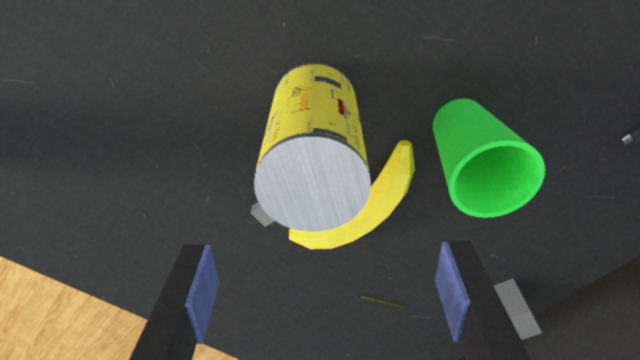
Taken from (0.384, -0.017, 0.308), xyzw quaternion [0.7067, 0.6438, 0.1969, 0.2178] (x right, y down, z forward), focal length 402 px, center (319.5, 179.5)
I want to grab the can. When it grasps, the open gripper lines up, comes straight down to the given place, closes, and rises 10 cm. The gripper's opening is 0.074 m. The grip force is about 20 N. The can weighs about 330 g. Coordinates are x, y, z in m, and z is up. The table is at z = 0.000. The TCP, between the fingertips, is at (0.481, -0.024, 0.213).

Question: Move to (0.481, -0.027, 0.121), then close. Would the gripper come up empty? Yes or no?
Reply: Yes

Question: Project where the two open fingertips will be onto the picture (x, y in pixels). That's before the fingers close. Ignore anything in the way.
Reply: (247, 134) and (389, 132)

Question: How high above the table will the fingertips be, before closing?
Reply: 0.121 m
